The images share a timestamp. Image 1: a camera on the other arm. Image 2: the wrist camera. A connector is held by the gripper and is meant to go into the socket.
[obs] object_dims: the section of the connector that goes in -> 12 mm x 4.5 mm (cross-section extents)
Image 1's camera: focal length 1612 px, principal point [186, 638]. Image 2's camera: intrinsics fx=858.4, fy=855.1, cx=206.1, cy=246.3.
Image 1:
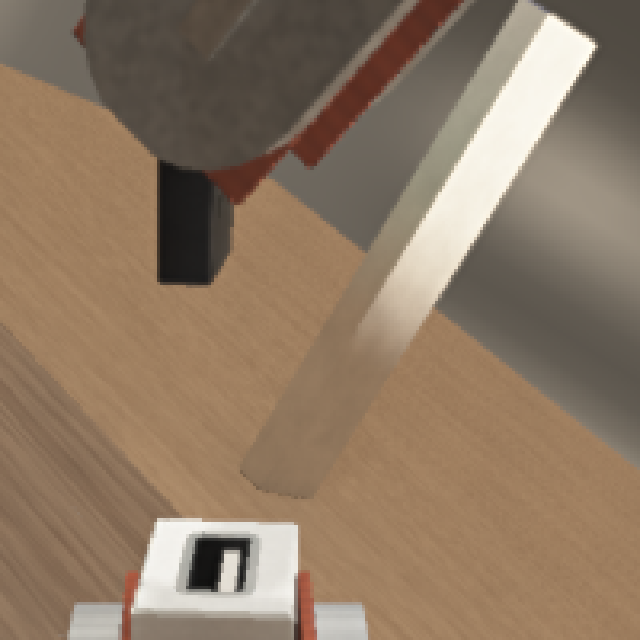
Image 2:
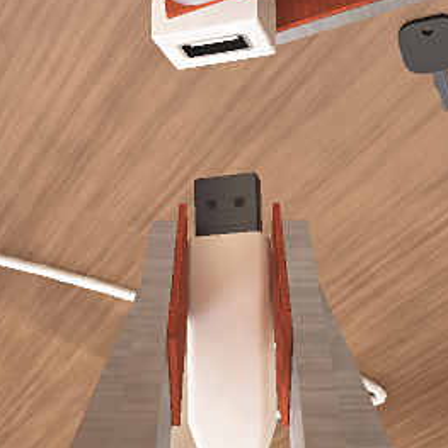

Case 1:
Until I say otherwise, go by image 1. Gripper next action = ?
Turn the connector 5 deg counterclockwise, as seen from its back end. Shift the connector 2 mm right and 2 mm away from the camera. Then slide it straight in.

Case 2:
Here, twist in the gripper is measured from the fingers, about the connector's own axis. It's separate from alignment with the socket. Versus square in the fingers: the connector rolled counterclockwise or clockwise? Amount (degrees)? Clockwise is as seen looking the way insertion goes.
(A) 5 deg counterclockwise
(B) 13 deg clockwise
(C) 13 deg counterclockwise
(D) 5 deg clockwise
C
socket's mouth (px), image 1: [219, 563]
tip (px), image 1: [195, 267]
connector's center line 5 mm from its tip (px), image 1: [196, 206]
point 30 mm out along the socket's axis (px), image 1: [221, 230]
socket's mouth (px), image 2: [214, 46]
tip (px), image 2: [227, 179]
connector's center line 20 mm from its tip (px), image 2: [229, 280]
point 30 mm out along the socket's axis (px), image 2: [214, 190]
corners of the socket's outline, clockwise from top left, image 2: [180, 45], [241, 35], [249, 47], [189, 57]
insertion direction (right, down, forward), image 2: [0.00, -0.96, 0.27]
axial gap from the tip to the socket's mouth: 27 mm
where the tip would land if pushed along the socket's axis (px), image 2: [227, 50]
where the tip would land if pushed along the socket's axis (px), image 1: [195, 570]

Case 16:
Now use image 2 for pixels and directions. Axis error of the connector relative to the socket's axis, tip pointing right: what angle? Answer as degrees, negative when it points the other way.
-1
